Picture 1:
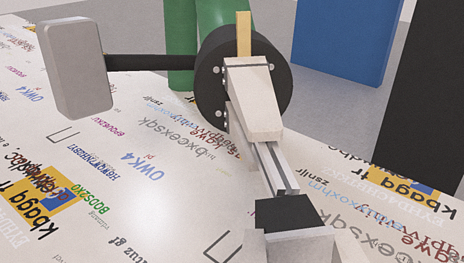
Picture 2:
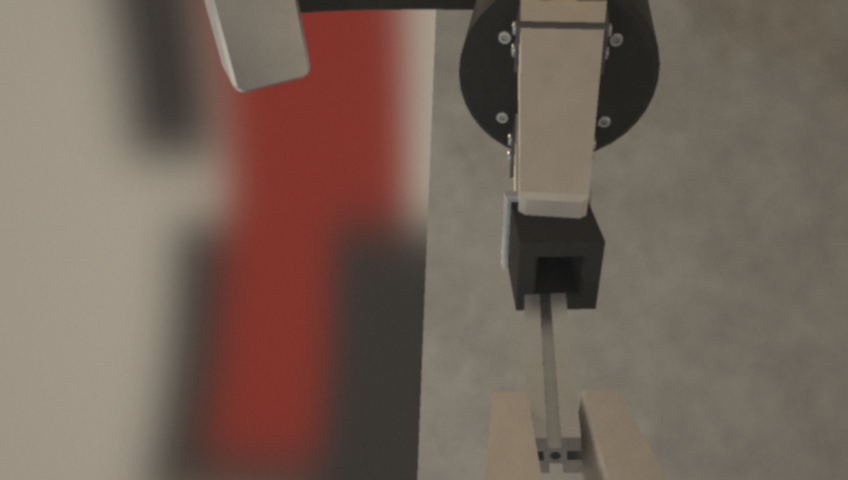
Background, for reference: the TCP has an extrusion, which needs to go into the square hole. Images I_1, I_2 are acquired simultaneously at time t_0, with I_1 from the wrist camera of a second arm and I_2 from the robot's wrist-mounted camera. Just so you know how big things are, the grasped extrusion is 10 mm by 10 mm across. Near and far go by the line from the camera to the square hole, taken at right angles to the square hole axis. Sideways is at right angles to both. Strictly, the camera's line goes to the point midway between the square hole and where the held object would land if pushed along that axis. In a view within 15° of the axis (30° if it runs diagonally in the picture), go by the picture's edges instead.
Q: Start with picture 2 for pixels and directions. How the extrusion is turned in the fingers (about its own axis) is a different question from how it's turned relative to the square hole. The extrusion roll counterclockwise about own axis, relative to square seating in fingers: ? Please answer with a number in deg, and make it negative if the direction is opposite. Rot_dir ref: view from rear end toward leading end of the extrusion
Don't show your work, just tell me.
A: 7

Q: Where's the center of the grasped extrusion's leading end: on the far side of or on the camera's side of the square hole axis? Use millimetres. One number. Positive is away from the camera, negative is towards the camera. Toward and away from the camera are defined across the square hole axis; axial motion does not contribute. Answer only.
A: 3.5

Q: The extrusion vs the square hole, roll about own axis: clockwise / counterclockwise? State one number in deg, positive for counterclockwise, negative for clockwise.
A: 7

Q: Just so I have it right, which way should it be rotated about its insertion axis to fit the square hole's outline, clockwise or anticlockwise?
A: Clockwise

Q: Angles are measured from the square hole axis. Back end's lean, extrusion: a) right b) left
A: b

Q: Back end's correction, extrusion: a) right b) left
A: a

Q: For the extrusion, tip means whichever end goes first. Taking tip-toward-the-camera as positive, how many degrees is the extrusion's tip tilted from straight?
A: -2 degrees

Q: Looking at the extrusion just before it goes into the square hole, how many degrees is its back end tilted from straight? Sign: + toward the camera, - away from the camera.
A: +2°
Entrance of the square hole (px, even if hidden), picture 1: x=280, y=218
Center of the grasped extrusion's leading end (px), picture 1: x=286, y=198
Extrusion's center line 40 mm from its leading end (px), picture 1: x=264, y=146
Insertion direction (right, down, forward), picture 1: [0.16, 0.41, -0.90]
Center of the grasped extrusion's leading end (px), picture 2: x=545, y=309
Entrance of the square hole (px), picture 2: x=559, y=277
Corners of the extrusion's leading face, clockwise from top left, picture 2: x=524, y=294, x=565, y=292, x=567, y=324, x=527, y=326
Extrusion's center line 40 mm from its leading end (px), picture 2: x=553, y=434
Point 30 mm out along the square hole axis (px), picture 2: x=582, y=357
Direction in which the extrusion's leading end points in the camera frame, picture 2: [0.12, -0.53, 0.84]
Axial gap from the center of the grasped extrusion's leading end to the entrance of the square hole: 7.1 mm
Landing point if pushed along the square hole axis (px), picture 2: x=541, y=292
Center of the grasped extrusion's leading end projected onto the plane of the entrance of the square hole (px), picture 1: x=292, y=208

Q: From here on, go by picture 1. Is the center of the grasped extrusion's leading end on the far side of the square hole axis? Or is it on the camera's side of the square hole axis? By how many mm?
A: Camera's side, 1.9 mm

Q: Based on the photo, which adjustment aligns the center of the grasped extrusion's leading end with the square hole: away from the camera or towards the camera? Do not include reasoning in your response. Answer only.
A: Away
